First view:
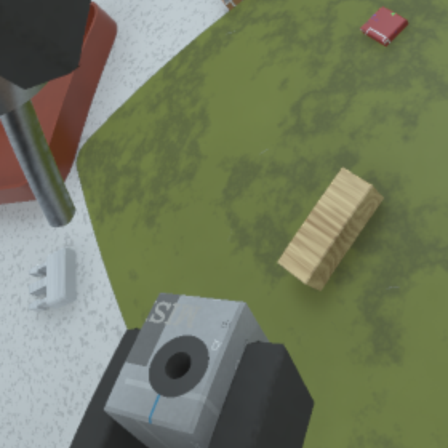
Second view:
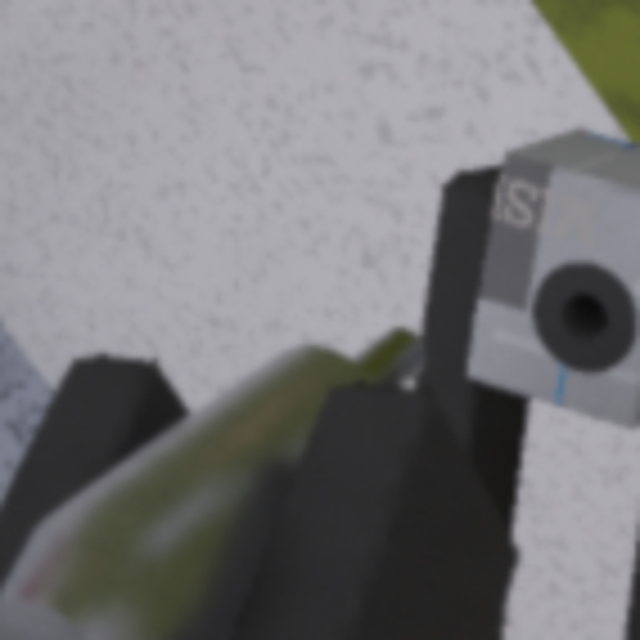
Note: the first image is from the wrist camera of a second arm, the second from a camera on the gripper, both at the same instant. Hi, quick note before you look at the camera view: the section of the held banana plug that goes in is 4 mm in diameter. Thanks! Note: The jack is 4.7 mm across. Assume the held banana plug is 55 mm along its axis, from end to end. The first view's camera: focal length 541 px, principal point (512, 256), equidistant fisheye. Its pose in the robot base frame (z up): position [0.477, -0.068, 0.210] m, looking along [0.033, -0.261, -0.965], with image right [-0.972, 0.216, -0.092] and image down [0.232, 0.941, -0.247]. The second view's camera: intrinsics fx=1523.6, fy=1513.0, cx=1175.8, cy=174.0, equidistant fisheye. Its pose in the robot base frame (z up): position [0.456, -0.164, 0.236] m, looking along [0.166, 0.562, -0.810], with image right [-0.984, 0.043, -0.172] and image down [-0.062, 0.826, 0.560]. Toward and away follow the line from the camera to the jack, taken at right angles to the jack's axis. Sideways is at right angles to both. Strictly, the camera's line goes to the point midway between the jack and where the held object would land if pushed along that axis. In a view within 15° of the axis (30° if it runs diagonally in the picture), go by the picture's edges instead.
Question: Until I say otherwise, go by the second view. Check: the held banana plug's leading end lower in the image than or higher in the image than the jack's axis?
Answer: higher

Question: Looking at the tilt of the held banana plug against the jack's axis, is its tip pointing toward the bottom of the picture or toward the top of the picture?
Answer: up

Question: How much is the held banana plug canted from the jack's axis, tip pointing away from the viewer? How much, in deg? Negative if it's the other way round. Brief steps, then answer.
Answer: If it were straight, the held banana plug would be seen about 32° from end-on
It's seen about 25° from end-on
Its rear end leans 32 - 25 = 7° toward the viewer, so its tip points away from the viewer
So: 7

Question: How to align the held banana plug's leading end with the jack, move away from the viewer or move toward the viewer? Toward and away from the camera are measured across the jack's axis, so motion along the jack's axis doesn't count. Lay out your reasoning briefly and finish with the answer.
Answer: The second view: tip at (404, 350), jack at (584, 317)
The first view: tip at (63, 219), jack at (178, 365)
Let g be the gap along the axis, d the offset away from the second view's camera, and s the offset downward in the second view
s ≈ -5.4 mm
In the second view it looks 13.4 mm out along the axis: 0.43 g + 0.9 d + 0.04 s = 13.4
In the first view it looks 23.0 mm out along the axis: 0.7 g + 0.2 d - 0.69 s = 23.0
Solving: g = 26.9 mm, d = 2.3 mm
So: toward
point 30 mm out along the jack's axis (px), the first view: (66, 216)
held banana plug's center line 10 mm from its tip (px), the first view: (33, 152)
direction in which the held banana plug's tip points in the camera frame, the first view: [-0.15, 0.68, 0.72]
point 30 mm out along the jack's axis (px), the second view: (442, 411)
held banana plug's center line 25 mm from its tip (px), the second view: (279, 456)
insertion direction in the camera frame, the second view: [-0.01, -0.14, 0.99]
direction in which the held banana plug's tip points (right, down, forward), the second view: [-0.16, -0.15, 0.97]
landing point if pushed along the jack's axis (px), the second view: (538, 277)
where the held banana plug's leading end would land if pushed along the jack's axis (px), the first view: (158, 347)
